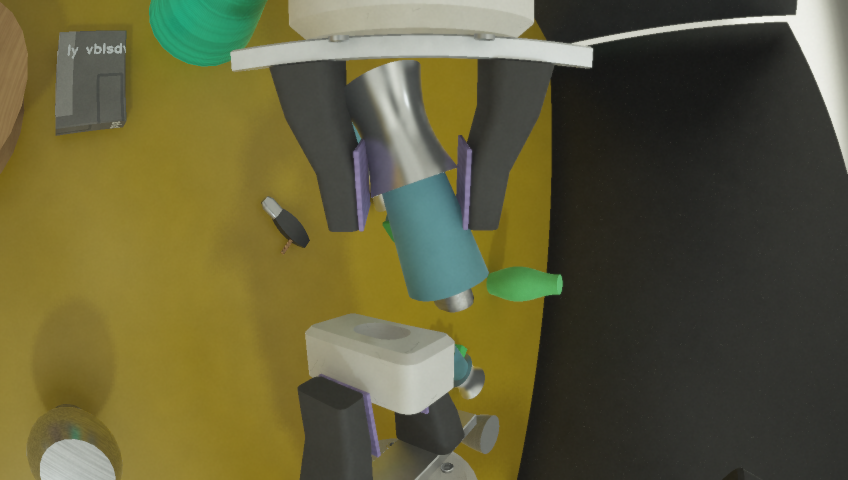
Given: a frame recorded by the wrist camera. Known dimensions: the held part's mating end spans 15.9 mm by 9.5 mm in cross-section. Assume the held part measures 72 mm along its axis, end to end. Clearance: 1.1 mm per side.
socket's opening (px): (381, 330)
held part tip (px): (455, 304)
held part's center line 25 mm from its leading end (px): (429, 230)
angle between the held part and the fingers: 26°
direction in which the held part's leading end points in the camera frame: [0.33, 0.93, 0.14]
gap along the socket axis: 4.5 mm
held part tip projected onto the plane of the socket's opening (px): (455, 318)
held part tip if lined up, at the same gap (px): (380, 315)

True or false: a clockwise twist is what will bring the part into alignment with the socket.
False

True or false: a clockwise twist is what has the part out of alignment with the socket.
True

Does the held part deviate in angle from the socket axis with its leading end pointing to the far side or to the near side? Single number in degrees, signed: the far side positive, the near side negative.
4

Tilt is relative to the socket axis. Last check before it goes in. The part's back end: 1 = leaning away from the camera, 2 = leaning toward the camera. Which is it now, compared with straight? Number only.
2

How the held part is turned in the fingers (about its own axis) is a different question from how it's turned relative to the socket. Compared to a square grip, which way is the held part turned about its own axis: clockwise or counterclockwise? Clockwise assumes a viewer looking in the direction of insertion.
counterclockwise

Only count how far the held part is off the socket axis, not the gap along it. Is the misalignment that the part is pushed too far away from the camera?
Yes

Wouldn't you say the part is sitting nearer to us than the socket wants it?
No

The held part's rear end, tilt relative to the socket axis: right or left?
left

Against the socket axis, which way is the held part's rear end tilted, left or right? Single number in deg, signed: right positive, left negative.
-19
